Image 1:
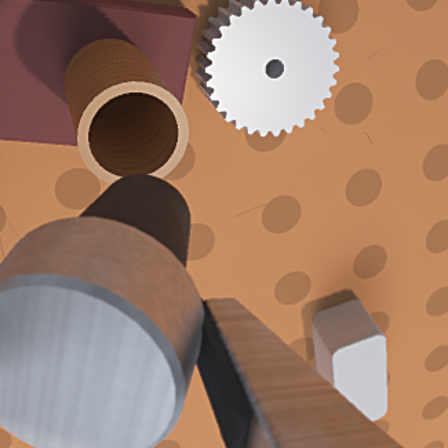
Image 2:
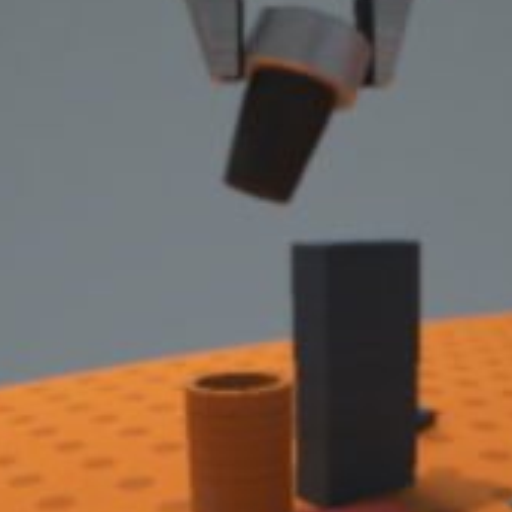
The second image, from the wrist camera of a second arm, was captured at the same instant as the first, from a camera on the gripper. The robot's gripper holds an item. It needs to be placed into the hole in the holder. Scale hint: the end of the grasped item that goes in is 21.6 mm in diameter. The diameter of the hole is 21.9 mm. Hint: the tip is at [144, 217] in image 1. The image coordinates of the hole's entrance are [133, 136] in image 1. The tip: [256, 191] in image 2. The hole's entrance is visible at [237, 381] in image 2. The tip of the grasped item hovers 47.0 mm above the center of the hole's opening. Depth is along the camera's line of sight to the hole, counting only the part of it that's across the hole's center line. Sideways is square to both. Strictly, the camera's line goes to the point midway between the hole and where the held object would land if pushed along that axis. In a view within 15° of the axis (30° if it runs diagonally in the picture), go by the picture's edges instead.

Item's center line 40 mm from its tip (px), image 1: [74, 358]
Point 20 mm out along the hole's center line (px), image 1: [148, 169]
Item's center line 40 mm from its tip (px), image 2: [308, 47]
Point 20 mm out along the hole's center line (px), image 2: [234, 302]
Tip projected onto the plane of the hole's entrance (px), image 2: [262, 380]
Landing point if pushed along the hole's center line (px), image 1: [110, 126]

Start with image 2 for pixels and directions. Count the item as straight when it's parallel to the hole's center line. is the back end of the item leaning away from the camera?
yes

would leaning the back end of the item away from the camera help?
no

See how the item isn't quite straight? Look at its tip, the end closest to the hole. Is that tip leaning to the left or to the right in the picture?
Left

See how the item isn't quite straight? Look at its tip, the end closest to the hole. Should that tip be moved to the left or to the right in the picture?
Right

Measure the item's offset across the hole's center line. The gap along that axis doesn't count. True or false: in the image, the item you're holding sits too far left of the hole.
False

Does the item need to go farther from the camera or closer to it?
Farther from the camera, by 0.7 mm.

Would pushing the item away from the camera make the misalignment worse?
No
